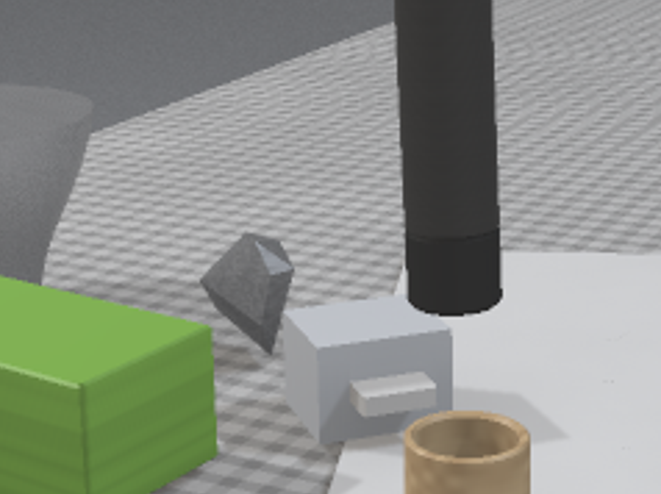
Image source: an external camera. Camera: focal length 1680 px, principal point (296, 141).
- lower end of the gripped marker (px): (454, 303)
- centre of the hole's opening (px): (466, 434)
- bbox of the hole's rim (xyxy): [415, 414, 518, 456]
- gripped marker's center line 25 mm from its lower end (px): (449, 155)
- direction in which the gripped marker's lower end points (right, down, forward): [0.06, 0.98, 0.20]
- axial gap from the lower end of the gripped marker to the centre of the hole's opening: 23.0 mm
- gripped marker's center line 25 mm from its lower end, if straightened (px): (453, 156)
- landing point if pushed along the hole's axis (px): (456, 432)
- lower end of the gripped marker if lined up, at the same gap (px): (465, 304)
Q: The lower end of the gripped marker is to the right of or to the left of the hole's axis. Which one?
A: left
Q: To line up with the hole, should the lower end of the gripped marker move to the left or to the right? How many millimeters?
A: 1.7 mm right
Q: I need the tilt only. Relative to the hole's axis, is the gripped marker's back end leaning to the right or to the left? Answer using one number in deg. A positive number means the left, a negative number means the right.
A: +2
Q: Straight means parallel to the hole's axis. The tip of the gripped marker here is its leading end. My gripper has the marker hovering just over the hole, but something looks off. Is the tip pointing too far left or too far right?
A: Too far right.
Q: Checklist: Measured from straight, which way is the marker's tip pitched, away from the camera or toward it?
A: The tip is pitched 2° toward the camera.
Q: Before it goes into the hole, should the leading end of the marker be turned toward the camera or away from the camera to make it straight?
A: away
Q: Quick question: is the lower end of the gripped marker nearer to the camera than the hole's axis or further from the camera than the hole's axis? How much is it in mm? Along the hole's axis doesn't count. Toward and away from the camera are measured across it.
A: 0.6 mm further
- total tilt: 3 degrees
